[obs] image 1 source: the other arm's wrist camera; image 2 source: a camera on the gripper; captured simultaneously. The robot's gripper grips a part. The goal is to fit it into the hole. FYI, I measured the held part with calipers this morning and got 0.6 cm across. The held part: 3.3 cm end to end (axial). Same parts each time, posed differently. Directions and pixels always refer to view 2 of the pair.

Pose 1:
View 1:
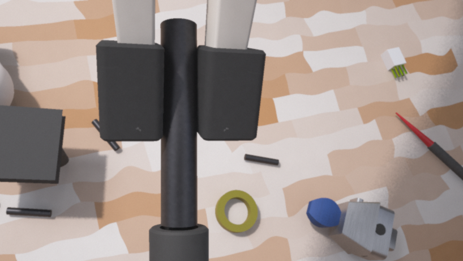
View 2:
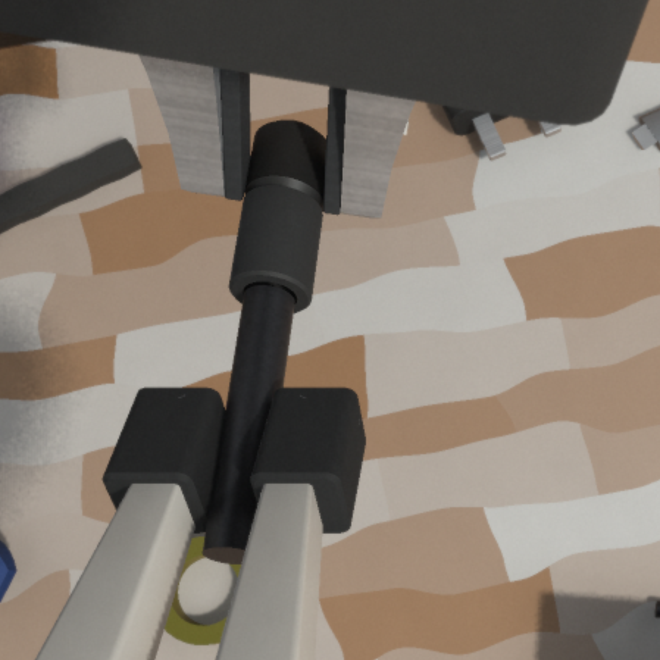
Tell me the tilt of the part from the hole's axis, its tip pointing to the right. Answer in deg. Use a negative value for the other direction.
0
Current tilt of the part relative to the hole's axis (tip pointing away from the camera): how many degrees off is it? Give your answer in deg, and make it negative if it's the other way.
0
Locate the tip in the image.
(269, 298)
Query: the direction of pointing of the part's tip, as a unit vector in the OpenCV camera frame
[0.02, -0.92, 0.40]

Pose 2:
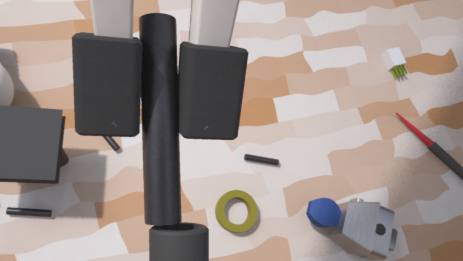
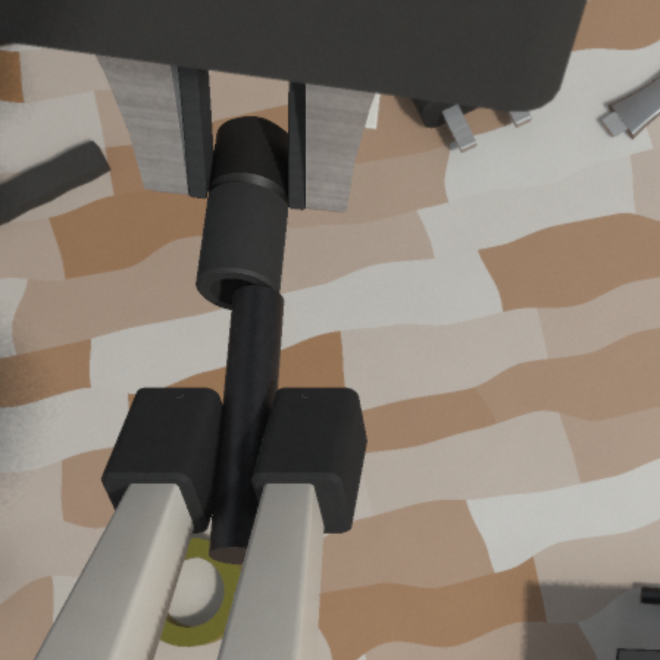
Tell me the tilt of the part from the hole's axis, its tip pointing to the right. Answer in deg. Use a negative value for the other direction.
-1
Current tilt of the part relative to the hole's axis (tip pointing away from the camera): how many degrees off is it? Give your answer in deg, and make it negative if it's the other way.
1
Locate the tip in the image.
(258, 299)
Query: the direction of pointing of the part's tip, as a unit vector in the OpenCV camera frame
[-0.04, -0.92, 0.40]

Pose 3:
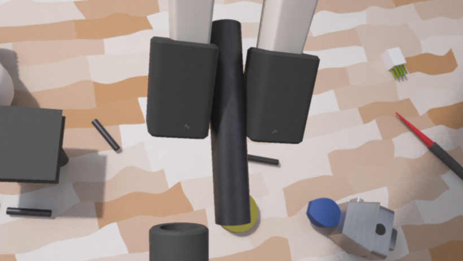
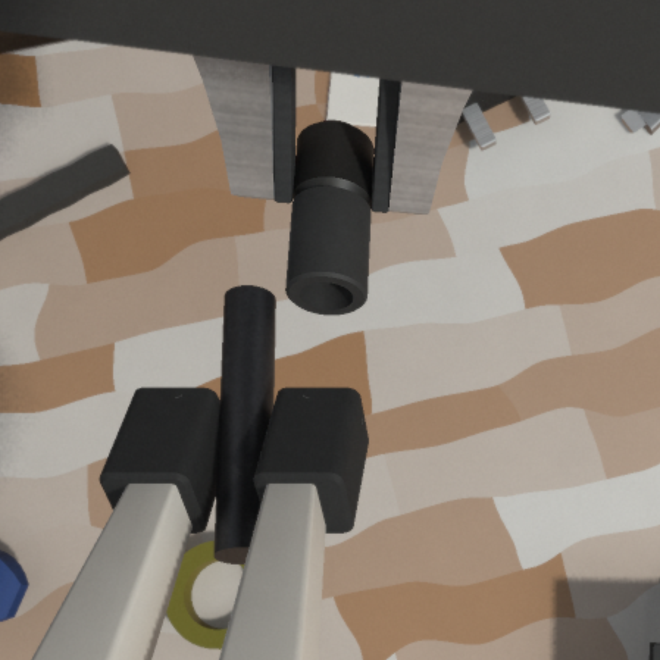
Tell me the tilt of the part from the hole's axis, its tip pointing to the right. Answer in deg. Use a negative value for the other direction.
-3
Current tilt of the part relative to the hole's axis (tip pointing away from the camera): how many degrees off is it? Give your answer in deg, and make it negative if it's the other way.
1
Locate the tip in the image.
(250, 298)
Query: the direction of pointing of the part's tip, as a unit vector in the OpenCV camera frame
[-0.09, -0.92, 0.39]
